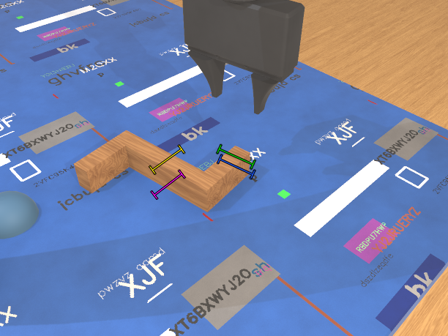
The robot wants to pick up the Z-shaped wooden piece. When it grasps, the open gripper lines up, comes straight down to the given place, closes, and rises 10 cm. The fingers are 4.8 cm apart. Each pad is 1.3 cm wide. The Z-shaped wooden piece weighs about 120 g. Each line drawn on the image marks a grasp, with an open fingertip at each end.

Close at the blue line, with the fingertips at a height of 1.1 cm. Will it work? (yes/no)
yes
